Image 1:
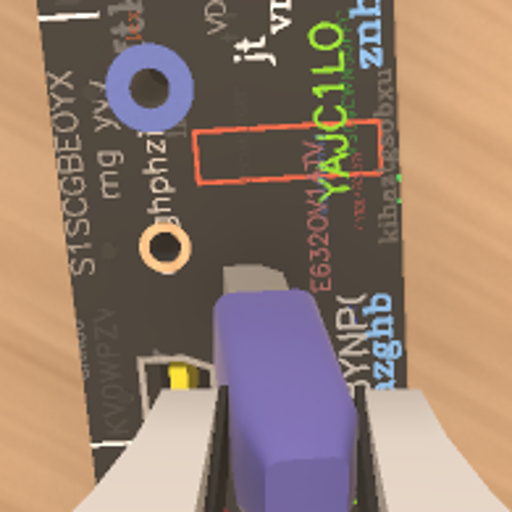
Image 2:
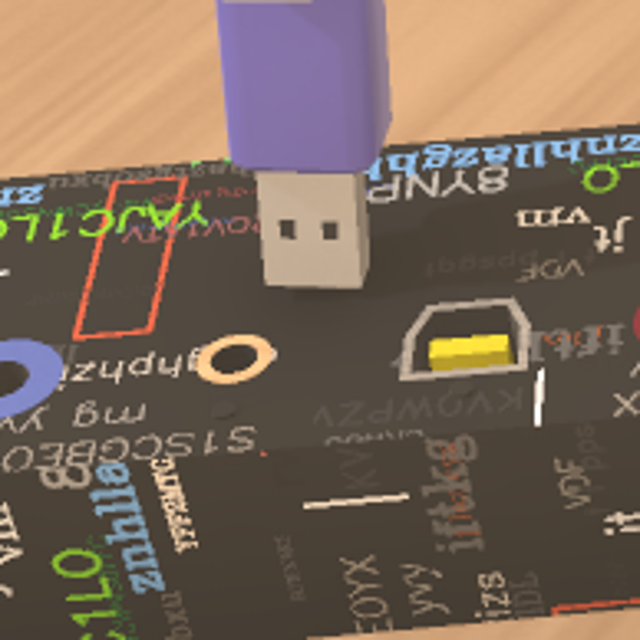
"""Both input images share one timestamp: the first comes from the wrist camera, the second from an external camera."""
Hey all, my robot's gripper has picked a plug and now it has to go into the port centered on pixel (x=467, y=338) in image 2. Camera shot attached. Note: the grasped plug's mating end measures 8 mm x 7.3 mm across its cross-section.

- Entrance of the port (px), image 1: [179, 394]
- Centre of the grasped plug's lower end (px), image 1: [252, 294]
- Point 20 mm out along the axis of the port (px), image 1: [160, 465]
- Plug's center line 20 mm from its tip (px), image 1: [273, 370]
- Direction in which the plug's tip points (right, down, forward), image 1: [-0.14, -0.39, 0.91]
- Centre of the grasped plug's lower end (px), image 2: [321, 267]
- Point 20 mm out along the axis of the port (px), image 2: [425, 145]
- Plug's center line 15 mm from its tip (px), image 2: [309, 111]
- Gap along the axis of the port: 0.9 mm
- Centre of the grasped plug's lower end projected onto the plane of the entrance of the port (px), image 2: [323, 275]
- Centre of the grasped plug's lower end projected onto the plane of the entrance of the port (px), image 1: [253, 292]
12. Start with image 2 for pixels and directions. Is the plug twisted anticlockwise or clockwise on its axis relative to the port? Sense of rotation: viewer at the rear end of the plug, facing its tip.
Clockwise
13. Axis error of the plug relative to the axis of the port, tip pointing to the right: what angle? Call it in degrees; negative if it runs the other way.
-8
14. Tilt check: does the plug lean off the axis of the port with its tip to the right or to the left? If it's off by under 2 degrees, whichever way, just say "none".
Left
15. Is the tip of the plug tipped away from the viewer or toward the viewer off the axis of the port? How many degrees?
7 degrees toward
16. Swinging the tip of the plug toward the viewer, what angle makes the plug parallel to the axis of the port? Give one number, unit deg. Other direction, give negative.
-7
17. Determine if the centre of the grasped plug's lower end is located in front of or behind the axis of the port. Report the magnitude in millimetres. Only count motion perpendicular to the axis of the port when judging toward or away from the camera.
12.8 mm behind
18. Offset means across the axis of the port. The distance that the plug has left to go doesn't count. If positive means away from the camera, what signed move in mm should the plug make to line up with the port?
-12.8 mm
